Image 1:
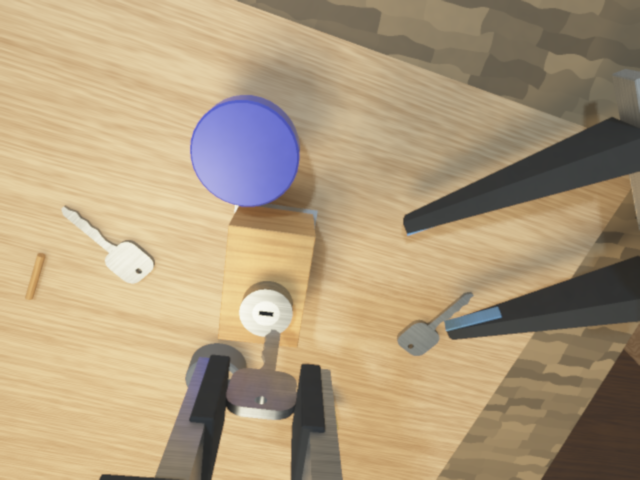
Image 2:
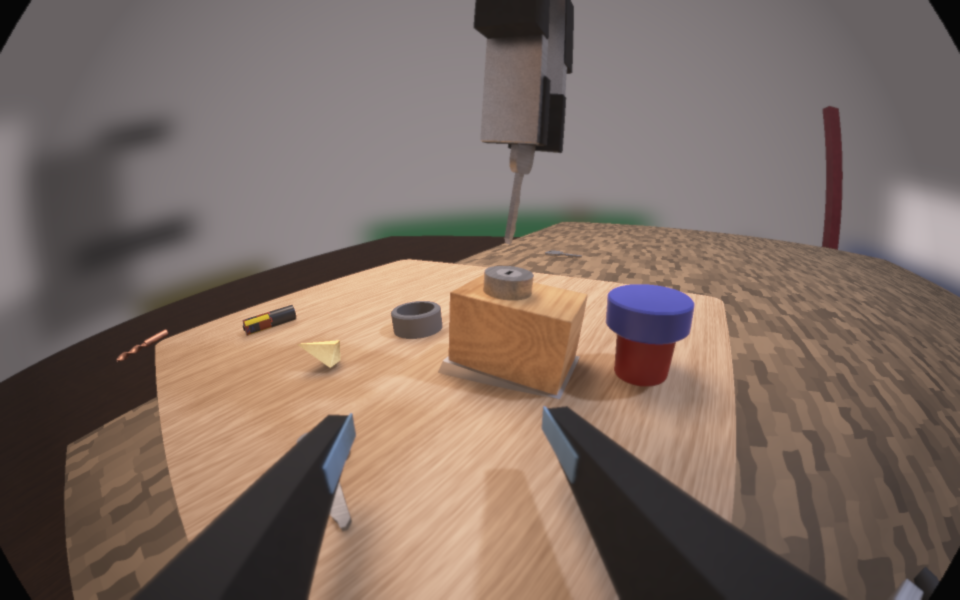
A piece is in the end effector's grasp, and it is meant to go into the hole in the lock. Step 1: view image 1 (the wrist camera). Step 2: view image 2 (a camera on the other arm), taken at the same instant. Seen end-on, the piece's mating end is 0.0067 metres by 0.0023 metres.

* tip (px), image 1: (273, 331)
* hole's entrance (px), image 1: (266, 313)
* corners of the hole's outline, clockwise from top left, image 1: (258, 310), (273, 311), (273, 317), (258, 315)
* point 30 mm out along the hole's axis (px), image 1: (260, 349)
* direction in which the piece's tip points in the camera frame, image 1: [-0.02, -0.25, 0.97]
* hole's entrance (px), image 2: (509, 272)
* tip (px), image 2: (508, 243)
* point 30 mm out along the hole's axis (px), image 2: (514, 212)
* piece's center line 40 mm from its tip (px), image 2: (522, 159)
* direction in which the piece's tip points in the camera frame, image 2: [-0.14, 0.92, 0.37]
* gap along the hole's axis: 15.5 mm
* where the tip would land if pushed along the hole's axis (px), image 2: (505, 274)
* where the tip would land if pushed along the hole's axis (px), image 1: (275, 314)
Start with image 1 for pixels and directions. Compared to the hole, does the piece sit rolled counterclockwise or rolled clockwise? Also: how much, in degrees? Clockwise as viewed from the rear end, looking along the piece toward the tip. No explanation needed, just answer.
counterclockwise, 0.8 deg
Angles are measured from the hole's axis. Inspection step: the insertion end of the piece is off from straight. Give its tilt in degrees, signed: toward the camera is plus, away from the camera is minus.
-4.3°
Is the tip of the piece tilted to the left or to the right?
The tip is tilted to the right.
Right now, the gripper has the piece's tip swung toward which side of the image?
Right
